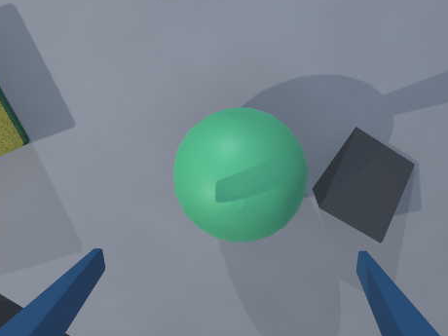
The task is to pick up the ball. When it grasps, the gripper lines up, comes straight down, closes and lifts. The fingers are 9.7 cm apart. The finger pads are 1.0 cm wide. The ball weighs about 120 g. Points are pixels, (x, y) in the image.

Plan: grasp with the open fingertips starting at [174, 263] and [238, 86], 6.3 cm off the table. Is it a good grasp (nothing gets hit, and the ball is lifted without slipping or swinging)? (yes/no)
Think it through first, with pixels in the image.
Way in: clear.
The fingers overlap it by 0.8 cm from their tips.
They meet a corner or a slope.
That's too steep for friction to hold.
Answer: no
